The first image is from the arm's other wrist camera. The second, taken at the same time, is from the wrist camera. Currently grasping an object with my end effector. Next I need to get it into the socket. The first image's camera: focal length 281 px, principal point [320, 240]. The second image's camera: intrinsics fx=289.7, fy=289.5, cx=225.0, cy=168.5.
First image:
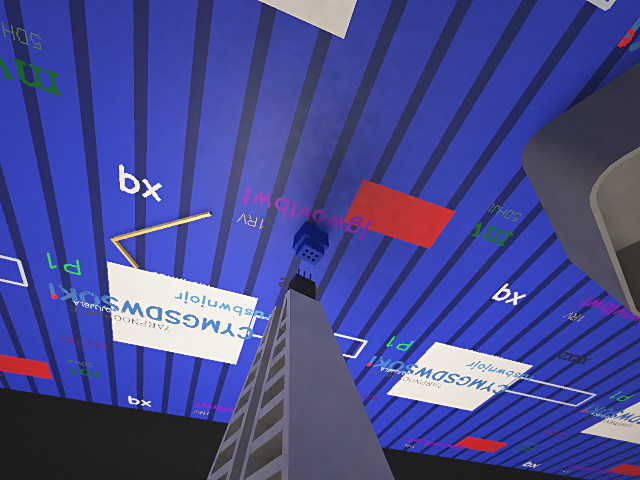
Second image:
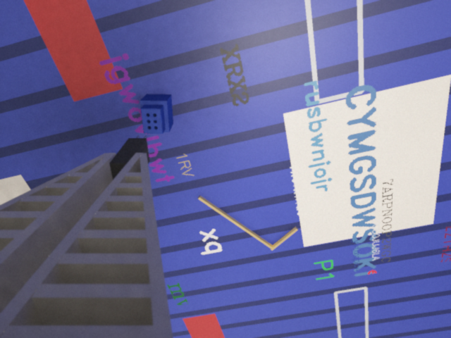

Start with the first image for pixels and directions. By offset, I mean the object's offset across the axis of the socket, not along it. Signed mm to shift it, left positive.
-3.5 mm
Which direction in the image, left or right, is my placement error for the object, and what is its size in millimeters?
Left, 3.5 mm
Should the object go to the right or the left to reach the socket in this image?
The right
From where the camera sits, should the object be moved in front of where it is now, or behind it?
behind
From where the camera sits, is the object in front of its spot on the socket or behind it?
in front
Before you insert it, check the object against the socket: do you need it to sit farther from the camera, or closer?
Farther
